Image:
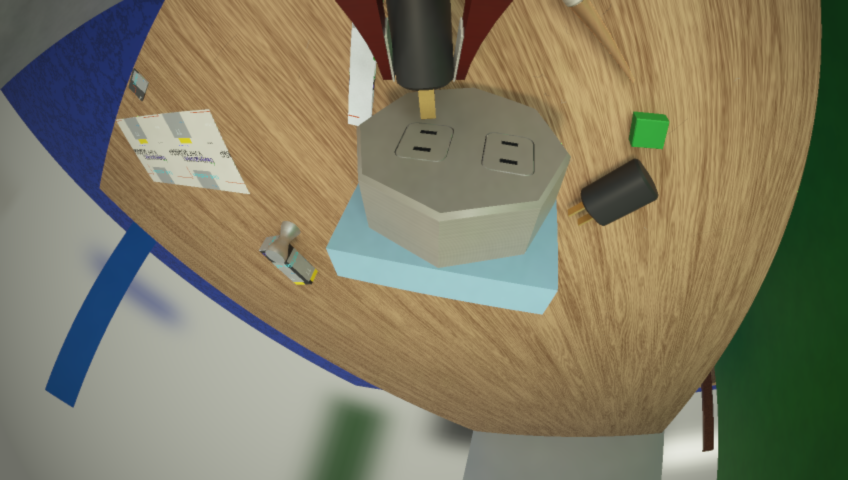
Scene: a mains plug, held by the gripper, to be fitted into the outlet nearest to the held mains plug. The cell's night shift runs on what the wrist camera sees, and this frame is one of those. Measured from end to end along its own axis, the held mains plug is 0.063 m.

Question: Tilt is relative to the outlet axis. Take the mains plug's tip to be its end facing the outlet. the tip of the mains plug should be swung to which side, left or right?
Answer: left

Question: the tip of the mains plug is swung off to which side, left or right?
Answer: right

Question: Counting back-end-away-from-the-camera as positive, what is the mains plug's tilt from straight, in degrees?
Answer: 4 degrees

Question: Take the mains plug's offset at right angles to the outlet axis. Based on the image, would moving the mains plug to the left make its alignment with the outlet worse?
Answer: No

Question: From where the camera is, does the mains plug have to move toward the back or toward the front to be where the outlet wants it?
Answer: front

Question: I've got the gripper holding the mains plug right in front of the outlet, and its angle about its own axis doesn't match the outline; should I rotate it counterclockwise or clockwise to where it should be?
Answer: Rotate it 13° clockwise.

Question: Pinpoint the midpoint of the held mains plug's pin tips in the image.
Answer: [428, 111]

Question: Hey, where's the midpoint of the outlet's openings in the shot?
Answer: [425, 140]

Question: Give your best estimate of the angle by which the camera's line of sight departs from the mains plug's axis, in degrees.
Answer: 63°

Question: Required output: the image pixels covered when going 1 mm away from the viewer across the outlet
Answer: 1.3

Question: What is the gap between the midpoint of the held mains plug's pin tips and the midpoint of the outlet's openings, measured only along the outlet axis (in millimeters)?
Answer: 8.4 mm

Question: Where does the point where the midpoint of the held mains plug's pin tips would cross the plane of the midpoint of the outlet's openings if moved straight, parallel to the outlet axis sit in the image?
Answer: [428, 127]

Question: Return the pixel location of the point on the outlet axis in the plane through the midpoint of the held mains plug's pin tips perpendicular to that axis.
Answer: [425, 124]

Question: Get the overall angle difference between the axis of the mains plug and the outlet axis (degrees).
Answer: 5°
